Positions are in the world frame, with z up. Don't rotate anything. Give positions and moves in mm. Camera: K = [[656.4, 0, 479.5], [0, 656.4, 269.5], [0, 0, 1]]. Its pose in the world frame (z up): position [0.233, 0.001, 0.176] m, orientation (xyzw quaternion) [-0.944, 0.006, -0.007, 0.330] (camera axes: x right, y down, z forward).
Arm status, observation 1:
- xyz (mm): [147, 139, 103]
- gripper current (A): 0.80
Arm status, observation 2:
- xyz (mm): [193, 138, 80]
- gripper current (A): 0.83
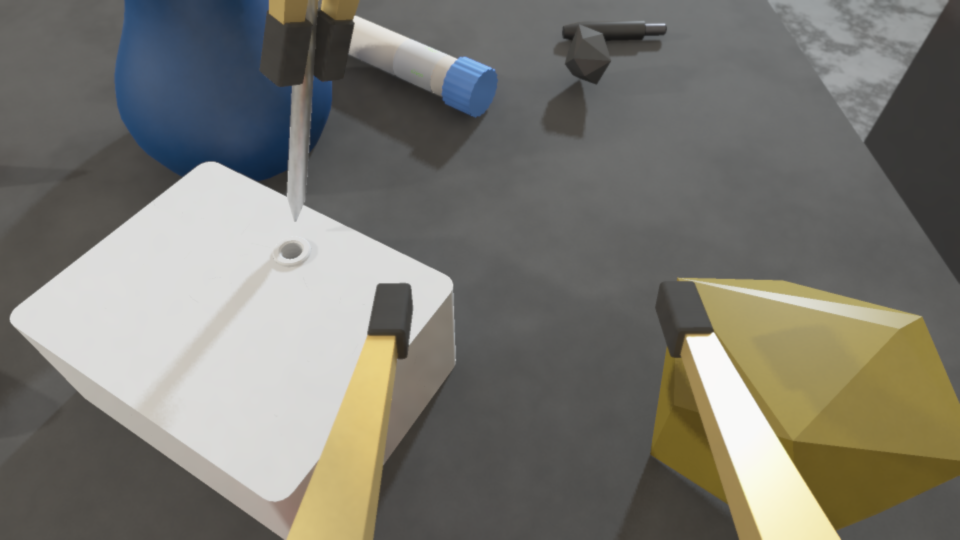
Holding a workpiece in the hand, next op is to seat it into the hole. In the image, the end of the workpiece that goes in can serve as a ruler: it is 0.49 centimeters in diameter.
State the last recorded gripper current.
0.83 A
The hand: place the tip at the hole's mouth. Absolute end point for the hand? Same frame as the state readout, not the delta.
[193, 130, 77]
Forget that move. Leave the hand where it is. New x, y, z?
[193, 138, 80]
